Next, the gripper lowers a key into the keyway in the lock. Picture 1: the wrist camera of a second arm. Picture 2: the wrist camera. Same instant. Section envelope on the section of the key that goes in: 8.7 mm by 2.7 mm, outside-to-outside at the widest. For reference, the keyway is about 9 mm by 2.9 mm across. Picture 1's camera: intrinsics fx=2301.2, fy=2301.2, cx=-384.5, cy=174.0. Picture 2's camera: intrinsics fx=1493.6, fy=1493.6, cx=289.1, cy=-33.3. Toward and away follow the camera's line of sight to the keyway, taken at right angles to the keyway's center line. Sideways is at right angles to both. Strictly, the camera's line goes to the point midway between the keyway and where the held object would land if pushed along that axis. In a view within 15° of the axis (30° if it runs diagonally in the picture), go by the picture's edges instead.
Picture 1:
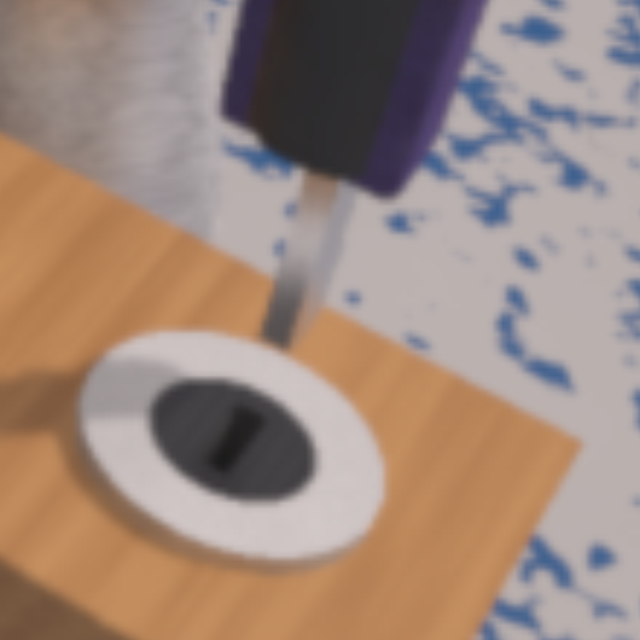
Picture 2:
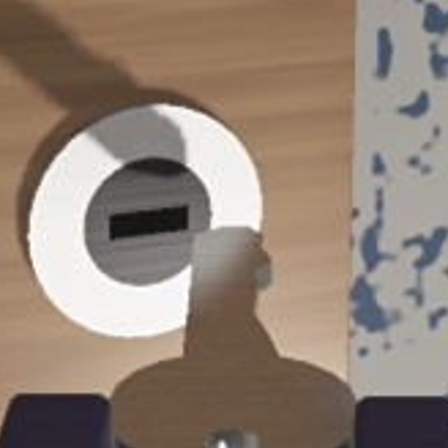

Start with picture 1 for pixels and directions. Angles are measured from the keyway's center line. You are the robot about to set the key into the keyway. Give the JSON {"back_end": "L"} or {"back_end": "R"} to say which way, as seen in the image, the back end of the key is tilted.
{"back_end": "L"}
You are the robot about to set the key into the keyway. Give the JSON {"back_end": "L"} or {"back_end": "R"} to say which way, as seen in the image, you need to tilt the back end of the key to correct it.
{"back_end": "R"}
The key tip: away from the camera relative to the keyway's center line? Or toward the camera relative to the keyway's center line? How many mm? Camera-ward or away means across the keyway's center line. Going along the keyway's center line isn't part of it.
7.1 mm away
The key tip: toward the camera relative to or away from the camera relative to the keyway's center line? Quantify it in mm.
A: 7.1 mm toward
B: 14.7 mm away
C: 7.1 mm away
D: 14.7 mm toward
C
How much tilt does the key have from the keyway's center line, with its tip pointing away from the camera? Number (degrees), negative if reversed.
20
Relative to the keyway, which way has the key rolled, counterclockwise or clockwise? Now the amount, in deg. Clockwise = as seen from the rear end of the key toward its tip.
1° clockwise
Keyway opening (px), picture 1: (232, 438)
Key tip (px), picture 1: (292, 326)
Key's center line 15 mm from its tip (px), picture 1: (320, 232)
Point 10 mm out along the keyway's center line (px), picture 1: (269, 356)
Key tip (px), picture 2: (236, 237)
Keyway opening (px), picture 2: (148, 222)
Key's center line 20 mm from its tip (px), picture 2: (234, 312)
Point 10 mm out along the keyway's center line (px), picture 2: (176, 254)
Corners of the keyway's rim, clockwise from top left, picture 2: (108, 214), (187, 204), (187, 229), (108, 240)
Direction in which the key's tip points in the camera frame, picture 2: [-0.03, -0.17, 0.99]
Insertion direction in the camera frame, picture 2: [-0.38, -0.18, 0.91]
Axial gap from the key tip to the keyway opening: 8.2 mm
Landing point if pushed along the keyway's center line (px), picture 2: (210, 212)
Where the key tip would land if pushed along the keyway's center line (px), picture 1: (262, 393)
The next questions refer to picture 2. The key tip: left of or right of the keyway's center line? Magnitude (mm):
7.1 mm right
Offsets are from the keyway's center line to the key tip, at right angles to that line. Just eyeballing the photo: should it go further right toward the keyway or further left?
It should go further left.
